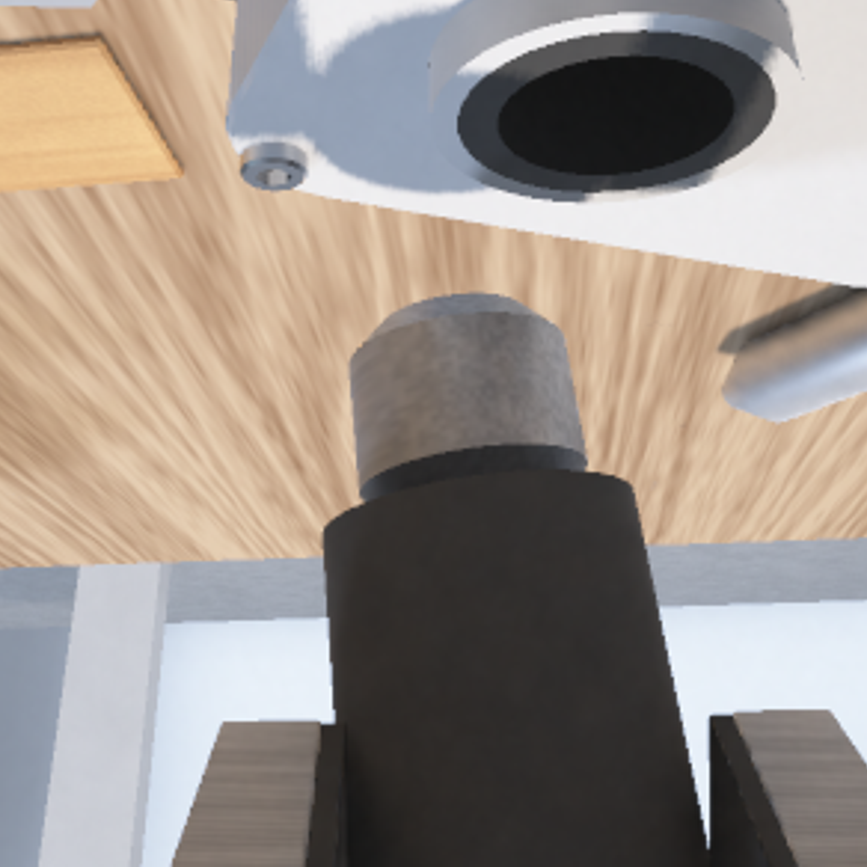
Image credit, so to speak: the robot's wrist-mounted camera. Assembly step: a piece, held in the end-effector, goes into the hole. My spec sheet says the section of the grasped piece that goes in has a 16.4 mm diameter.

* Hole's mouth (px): (614, 119)
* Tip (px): (452, 323)
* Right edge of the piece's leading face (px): (526, 311)
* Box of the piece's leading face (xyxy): [378, 292, 526, 351]
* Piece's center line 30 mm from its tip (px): (516, 789)
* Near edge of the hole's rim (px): (617, 55)
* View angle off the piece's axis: 69 deg
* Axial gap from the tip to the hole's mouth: 9.1 mm
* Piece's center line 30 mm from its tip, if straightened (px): (467, 792)
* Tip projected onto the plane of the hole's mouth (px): (449, 214)

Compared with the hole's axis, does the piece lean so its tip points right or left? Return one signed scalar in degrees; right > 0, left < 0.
-6

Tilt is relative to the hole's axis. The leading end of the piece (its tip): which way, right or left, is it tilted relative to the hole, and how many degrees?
Left, 6°

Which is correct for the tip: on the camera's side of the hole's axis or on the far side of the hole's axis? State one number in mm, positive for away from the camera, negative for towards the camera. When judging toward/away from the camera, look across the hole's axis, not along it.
13.6

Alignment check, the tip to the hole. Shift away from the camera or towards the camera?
Towards

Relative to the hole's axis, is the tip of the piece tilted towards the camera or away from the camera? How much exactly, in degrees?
Towards, 1 deg
